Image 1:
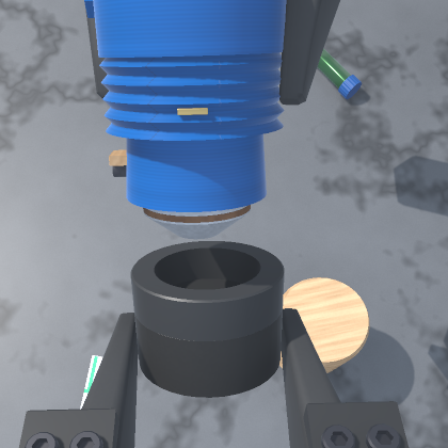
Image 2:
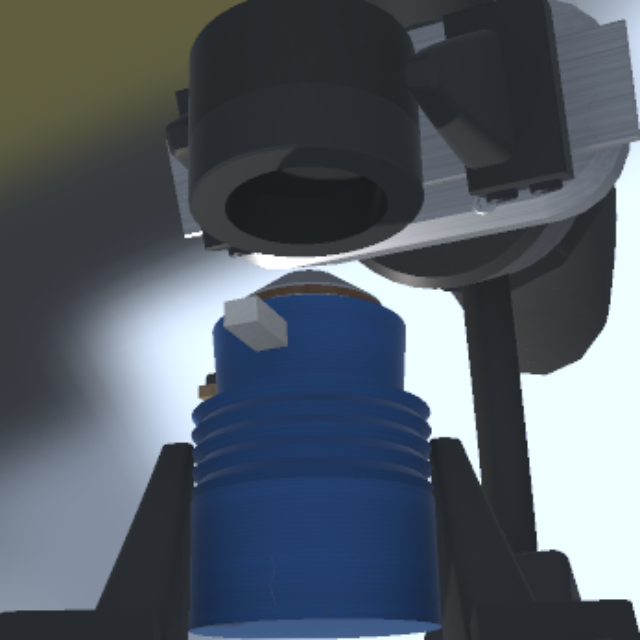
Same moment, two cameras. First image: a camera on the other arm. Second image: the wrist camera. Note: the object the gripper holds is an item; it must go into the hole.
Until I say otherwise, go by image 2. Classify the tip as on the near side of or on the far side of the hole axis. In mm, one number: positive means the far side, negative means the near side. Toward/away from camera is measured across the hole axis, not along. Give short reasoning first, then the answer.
Image 2: tip at x=308, y=282, hole at x=306, y=208
Image 1: tip at x=197, y=232, hole at x=207, y=267
Let g be the gap along the axis, d the offset away from image 2's camera, and s the offset to the right in image 2
s ≈ -0.1 mm
In image 2 it looks 11.0 mm out along the axis: 0.89 g + 0.46 d = 11.0
In image 1 it looks 7.4 mm out along the axis: 0.92 g - 0.36 d - 0.14 s = 7.4
Solving: g = 9.9 mm, d = 4.8 mm
Final answer: 4.8
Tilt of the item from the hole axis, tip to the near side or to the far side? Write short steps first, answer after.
If it were straight, the item would be seen about 67° from end-on
It's seen about 65° from end-on
Its back end leans 67 - 65 = 2° to the near side, so its tip points to the far side
Final answer: far side
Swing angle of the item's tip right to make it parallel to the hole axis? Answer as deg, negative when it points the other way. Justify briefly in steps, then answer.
Tip at x=308, y=282
50 mm back along its center line: x=315, y=615
If it were straight, that would be at x=318, y=616
The difference has a component of 3.2 px left
At about 7.2 px/mm, that's 3.2 / 7.2 = 0.4 mm
Its back end leans asin(0.4 / 50) = 0° that way
Final answer: 0
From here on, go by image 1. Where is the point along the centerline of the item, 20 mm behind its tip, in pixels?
x=194, y=135
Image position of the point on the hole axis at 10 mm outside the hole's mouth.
x=206, y=225
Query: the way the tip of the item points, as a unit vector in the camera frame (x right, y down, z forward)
[0.03, 0.89, 0.45]
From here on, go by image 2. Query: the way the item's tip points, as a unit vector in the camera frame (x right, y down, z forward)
[-0.02, -0.96, 0.27]
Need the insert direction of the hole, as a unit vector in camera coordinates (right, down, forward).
[-0.03, -0.97, 0.24]
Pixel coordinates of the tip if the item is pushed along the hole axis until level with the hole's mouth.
x=306, y=223
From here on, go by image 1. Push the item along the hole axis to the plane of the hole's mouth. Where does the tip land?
x=199, y=274
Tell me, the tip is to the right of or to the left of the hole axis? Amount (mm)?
1.9 mm left
